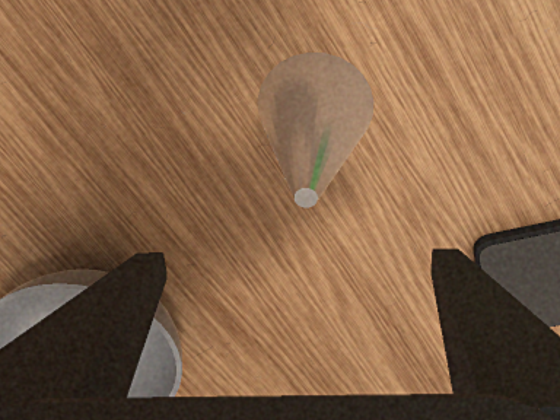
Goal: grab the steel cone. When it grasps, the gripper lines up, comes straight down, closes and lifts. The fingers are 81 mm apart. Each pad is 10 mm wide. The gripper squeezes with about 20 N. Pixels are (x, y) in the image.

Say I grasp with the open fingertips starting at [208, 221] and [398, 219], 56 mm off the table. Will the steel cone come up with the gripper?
No
